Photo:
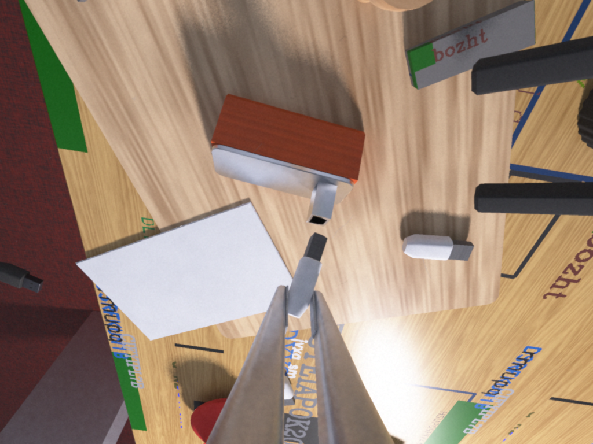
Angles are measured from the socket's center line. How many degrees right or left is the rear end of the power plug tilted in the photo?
7.3° left.
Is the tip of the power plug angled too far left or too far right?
Too far right
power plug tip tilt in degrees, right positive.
7.3
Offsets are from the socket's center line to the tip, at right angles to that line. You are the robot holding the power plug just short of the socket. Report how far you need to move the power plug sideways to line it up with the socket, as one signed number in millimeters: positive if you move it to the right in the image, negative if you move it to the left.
-2.2 mm
